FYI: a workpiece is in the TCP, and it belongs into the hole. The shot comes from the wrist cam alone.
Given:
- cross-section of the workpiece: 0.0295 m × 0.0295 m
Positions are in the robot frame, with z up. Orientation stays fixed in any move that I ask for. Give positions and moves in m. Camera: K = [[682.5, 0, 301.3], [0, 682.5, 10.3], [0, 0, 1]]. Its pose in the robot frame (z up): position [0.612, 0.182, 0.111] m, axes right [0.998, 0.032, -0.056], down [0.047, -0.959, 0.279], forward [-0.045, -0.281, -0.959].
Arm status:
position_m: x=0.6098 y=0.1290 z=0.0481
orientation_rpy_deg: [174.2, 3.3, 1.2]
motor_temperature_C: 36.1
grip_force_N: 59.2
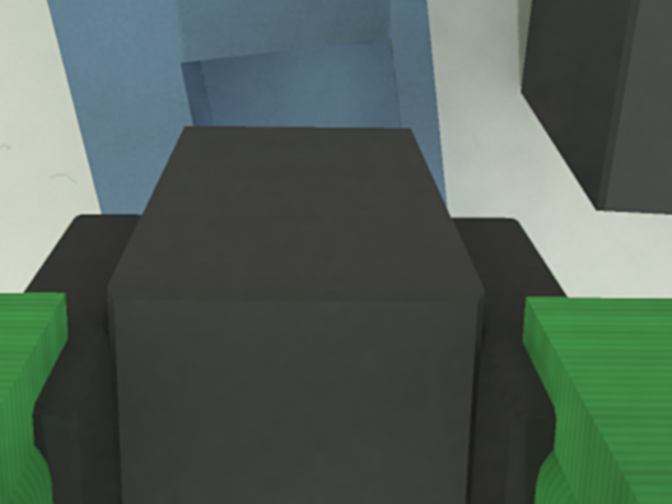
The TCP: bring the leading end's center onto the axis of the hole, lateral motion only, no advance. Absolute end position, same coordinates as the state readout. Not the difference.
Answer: x=0.6091 y=0.1323 z=0.0481
